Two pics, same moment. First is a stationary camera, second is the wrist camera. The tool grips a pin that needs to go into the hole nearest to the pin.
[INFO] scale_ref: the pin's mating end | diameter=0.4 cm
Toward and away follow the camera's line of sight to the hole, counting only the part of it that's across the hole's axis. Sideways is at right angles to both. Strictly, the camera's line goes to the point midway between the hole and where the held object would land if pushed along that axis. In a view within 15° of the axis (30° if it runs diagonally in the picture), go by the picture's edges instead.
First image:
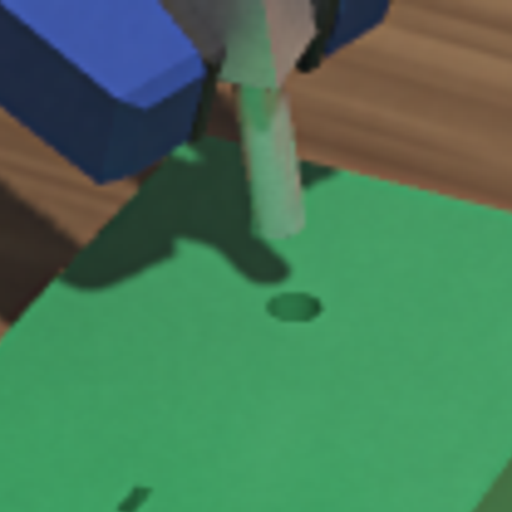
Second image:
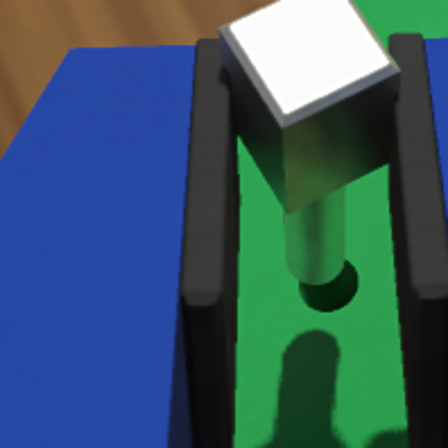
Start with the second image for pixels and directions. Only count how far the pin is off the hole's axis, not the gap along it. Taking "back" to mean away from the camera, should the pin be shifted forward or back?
back
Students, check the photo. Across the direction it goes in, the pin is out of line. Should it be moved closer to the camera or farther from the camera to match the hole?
Farther
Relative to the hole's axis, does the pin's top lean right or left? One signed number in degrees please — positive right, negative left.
11
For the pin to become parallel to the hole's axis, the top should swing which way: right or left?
left
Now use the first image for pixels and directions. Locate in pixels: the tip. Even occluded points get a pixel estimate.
(280, 224)
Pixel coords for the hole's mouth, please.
(294, 307)
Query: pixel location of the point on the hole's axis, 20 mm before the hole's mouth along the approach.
(301, 81)
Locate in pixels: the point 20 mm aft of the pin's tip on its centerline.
(246, 13)
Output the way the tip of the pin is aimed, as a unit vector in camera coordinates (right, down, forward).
[0.15, 0.59, 0.79]
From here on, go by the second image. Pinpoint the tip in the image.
(315, 259)
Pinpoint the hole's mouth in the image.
(328, 283)
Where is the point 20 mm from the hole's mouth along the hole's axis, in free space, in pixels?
(263, 156)
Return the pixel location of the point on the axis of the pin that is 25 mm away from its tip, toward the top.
(309, 66)
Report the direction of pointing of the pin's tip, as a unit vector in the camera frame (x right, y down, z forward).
[0.00, 0.48, 0.88]
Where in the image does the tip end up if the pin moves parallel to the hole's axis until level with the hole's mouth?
(336, 300)
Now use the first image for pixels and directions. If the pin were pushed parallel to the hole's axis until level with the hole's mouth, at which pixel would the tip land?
(278, 301)
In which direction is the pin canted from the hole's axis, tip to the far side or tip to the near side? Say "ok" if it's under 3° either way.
far side
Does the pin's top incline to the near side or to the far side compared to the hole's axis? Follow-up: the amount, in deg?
near side, 8°
